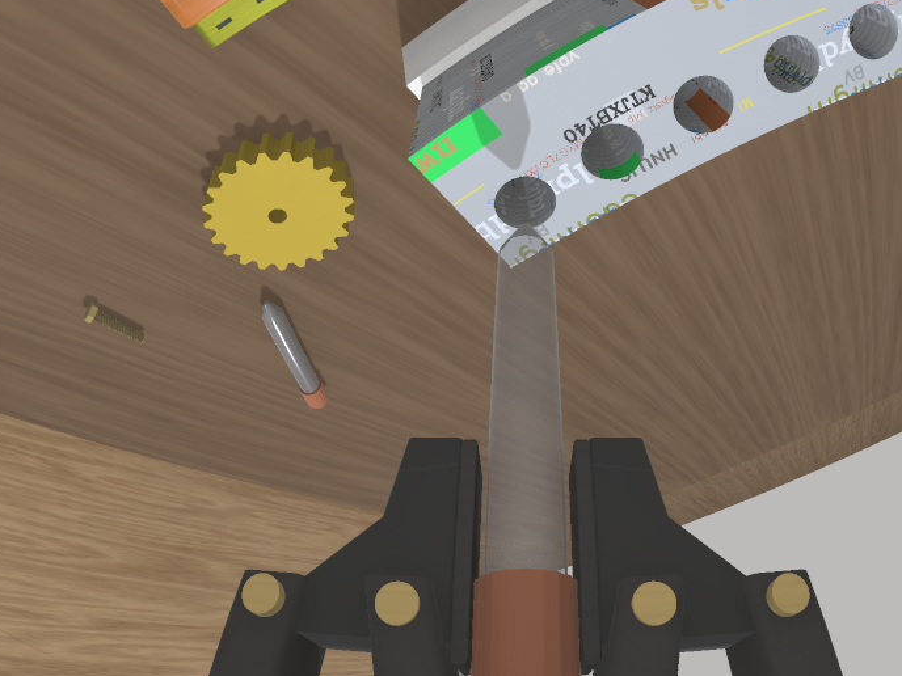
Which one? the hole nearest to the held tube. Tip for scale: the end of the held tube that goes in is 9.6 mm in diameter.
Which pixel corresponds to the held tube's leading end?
(525, 228)
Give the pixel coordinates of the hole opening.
(525, 203)
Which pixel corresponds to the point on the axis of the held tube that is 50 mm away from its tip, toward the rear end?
(525, 466)
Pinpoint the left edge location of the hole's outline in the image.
(494, 208)
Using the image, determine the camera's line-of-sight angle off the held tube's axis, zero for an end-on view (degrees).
35.8°
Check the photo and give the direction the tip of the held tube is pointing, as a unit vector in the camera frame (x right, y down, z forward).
[0.00, -0.85, 0.53]
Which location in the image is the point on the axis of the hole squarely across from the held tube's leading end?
(530, 228)
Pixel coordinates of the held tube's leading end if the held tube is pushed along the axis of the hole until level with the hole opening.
(521, 203)
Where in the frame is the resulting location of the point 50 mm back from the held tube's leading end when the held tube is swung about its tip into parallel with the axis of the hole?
(563, 451)
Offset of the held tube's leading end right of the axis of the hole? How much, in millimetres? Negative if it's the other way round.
-0.8
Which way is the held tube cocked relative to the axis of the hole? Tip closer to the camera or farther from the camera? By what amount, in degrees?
closer, 2.6°
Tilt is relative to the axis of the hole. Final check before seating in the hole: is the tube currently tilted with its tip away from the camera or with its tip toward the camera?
It is tilted with its tip 2.6° toward the camera.
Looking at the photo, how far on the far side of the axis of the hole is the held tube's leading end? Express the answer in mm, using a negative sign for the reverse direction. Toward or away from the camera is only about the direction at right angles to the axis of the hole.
-0.2
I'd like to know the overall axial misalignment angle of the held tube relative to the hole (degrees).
6.4°
